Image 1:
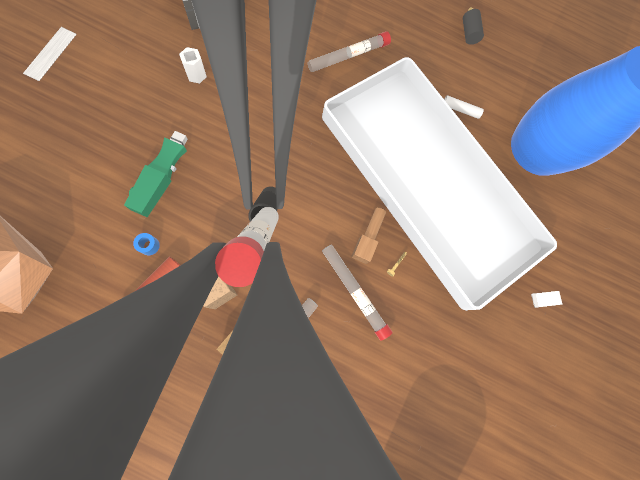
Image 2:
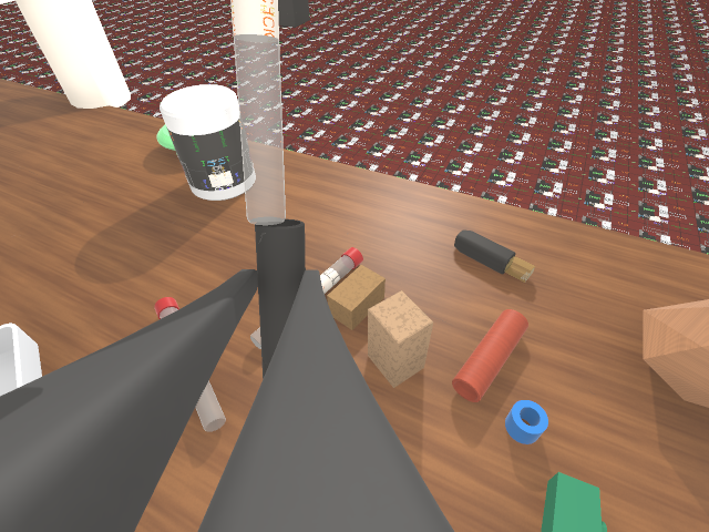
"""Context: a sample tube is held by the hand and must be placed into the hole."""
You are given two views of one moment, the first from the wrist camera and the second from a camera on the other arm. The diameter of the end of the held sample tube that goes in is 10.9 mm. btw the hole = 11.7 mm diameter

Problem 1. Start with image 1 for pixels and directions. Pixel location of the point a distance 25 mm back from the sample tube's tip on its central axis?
(263, 224)

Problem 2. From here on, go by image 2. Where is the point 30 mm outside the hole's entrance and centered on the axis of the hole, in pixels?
(276, 111)

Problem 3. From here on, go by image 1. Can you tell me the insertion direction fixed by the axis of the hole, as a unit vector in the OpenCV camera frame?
[-0.05, -0.29, 0.96]

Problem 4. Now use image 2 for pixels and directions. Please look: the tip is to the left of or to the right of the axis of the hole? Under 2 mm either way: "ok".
Left

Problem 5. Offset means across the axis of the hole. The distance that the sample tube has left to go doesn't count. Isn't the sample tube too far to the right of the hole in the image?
No

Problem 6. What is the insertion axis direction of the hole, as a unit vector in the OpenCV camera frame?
[-0.02, 0.96, 0.28]

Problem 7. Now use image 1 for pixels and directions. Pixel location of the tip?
(268, 216)

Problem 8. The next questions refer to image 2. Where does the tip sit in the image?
(266, 220)

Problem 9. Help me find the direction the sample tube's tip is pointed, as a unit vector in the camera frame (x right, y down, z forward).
[-0.03, 0.93, 0.36]

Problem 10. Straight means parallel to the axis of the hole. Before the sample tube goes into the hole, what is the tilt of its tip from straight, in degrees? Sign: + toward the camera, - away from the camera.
-4°

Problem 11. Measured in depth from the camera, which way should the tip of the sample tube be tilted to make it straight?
Toward the camera

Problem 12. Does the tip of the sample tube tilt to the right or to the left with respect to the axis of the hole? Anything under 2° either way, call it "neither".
neither

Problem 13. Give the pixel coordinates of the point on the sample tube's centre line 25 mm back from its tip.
(261, 128)

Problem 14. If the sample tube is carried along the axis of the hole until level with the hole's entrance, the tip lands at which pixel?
(266, 222)

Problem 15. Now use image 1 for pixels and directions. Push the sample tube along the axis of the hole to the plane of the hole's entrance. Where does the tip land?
(268, 216)

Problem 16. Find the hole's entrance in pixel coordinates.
(261, 216)

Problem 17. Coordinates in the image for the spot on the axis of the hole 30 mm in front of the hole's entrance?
(254, 231)

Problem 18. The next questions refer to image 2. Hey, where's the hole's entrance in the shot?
(280, 222)

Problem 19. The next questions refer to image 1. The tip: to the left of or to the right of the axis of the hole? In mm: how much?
Right, 4 mm

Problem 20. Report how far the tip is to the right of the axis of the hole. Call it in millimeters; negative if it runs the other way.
+4
